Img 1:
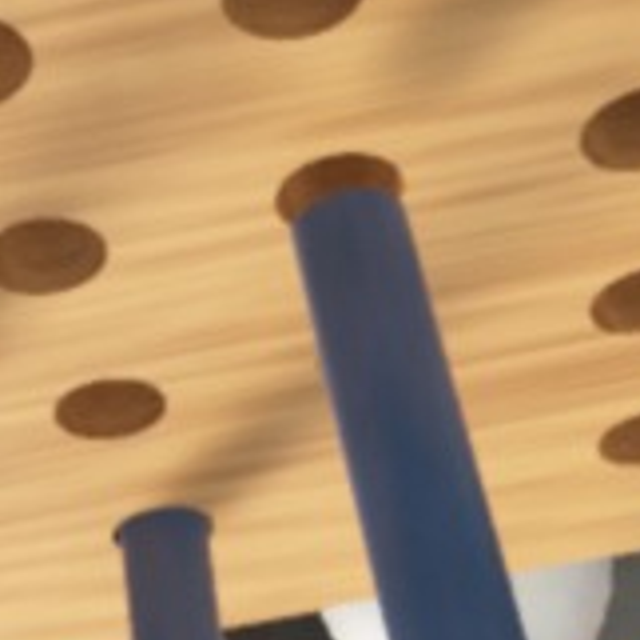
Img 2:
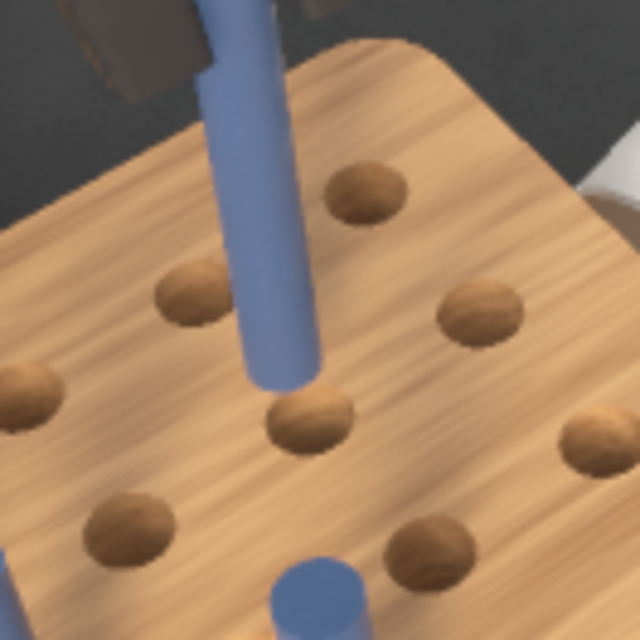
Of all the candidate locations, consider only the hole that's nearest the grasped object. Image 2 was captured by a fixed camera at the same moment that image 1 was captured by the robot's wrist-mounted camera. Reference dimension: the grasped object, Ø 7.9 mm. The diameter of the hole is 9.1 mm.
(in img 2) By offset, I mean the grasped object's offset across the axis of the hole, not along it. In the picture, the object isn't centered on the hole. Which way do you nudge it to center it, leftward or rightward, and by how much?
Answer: Rightward, 1.3 mm
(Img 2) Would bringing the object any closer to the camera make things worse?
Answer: No
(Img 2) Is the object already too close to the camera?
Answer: No
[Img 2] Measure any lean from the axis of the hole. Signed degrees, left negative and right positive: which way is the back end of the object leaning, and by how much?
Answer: +2.7°
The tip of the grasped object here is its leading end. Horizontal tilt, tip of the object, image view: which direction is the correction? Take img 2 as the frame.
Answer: Right
